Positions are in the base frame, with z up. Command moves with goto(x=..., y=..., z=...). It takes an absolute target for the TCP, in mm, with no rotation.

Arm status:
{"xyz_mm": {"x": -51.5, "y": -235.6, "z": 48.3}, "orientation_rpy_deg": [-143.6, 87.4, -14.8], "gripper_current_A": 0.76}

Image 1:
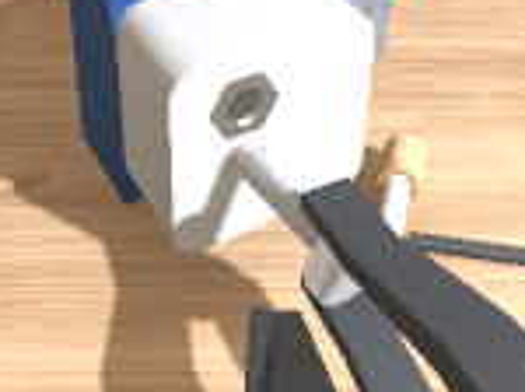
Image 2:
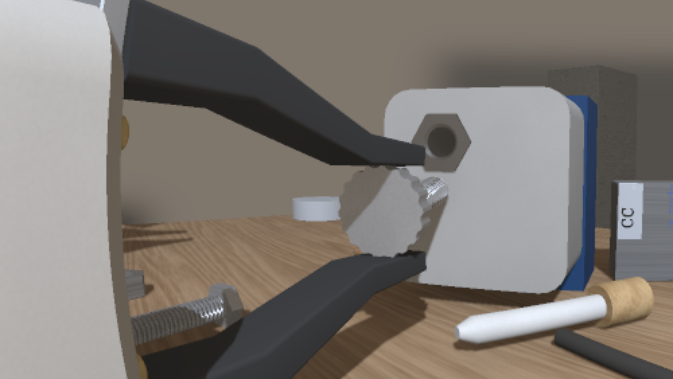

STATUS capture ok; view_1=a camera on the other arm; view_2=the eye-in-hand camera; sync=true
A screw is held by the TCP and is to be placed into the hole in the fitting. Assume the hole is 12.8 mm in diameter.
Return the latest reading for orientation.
[-143.6, 87.4, -14.8]
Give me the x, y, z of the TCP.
{"x": -51.5, "y": -235.6, "z": 48.3}
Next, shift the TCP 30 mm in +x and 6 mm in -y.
goto(x=-21.5, y=-241.6, z=48.3)
